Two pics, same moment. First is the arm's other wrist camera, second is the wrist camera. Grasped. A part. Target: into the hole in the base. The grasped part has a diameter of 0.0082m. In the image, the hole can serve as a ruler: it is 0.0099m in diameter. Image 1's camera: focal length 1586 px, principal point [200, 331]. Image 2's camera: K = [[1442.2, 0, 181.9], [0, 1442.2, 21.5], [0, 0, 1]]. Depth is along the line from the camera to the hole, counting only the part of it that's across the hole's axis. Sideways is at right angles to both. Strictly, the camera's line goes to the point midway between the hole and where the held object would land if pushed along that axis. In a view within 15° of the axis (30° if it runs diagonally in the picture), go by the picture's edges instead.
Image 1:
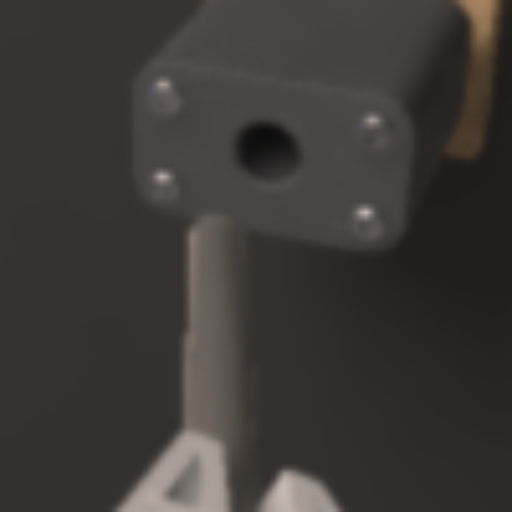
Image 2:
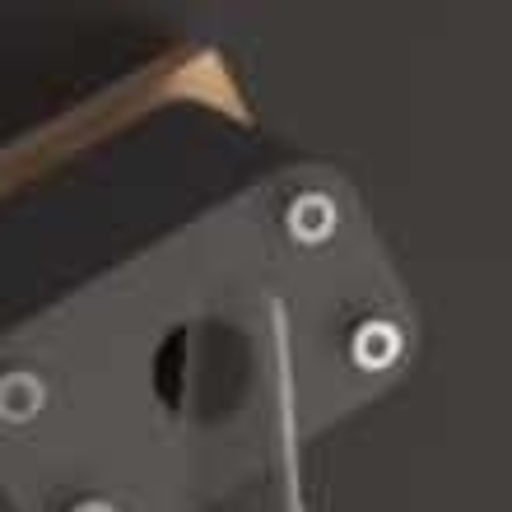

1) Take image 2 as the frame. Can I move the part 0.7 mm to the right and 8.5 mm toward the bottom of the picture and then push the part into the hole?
Not yet. Tilt the part's tail end 18 degrees to the right and 8 degrees toward the top of the picture, pivoting on its tip. Then make that move, and guide it straight in.
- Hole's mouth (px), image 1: [267, 155]
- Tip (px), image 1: [217, 236]
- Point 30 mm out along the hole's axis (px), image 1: [199, 252]
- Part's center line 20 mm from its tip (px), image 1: [219, 314]
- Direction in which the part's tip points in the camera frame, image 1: [0.00, -0.57, 0.82]
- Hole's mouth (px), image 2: [203, 370]
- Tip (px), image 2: [236, 319]
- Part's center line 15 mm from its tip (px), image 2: [236, 406]
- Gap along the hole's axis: 12.2 mm
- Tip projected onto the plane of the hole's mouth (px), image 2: [196, 281]
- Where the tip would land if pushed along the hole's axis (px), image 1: [244, 198]
